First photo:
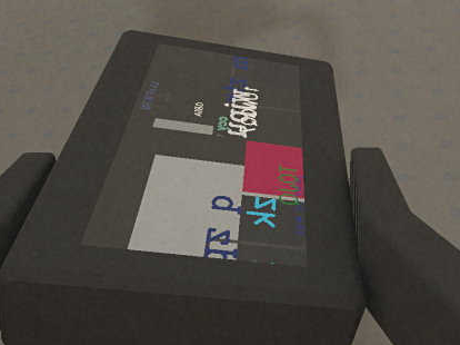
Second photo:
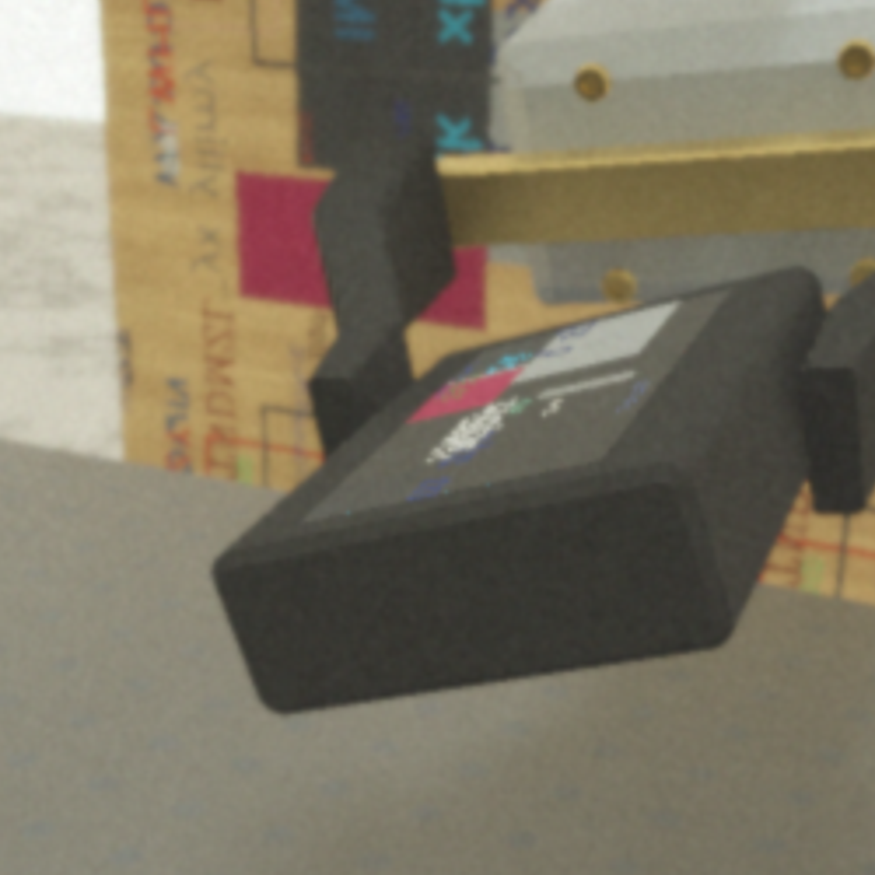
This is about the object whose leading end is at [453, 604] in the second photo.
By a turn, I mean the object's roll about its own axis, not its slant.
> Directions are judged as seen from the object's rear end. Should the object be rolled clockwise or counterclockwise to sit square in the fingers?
counterclockwise
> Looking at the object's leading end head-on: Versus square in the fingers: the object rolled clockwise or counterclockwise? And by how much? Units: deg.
counterclockwise, 11.5°
